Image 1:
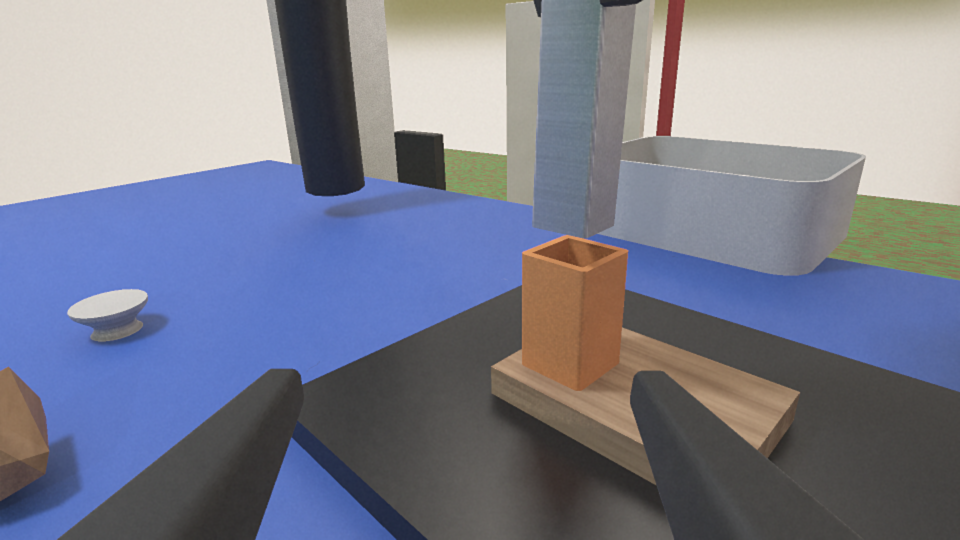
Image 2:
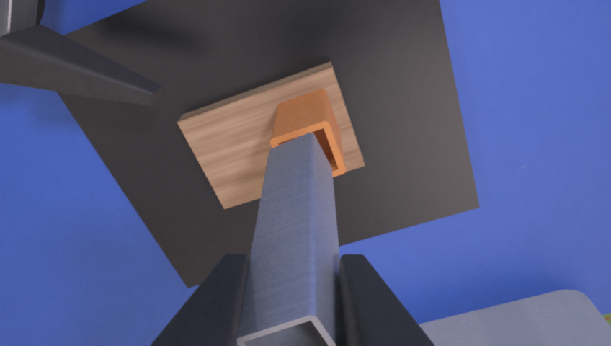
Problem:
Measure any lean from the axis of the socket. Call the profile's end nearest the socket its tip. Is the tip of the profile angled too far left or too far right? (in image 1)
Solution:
Too far left

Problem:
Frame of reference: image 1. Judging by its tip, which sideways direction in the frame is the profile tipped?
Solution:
Left

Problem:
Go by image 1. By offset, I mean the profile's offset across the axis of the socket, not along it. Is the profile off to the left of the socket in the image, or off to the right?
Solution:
It's off to the left.

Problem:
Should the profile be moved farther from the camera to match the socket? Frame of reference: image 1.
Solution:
Yes
